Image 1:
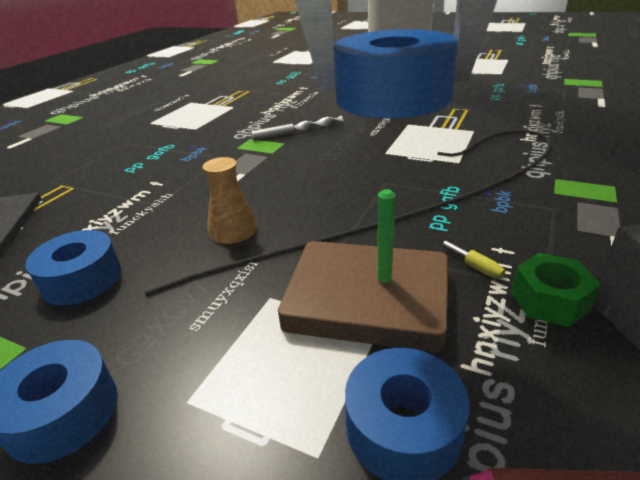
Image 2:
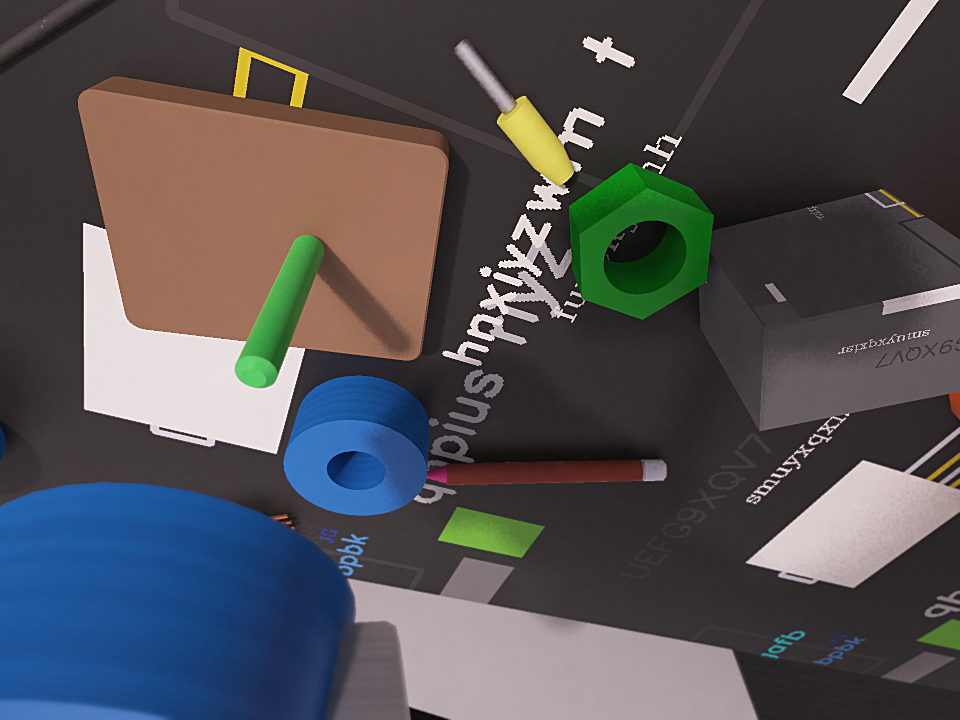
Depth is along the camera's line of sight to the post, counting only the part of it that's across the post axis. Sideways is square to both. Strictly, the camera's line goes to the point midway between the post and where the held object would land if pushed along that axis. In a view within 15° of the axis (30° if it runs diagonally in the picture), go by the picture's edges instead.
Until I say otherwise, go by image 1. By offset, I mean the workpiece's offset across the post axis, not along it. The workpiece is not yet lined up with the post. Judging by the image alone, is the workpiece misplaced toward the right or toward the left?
Toward the right

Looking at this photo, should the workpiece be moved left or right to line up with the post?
It should be moved left.

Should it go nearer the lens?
No

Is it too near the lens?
Yes

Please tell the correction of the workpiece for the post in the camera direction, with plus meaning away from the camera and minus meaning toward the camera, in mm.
+1 mm
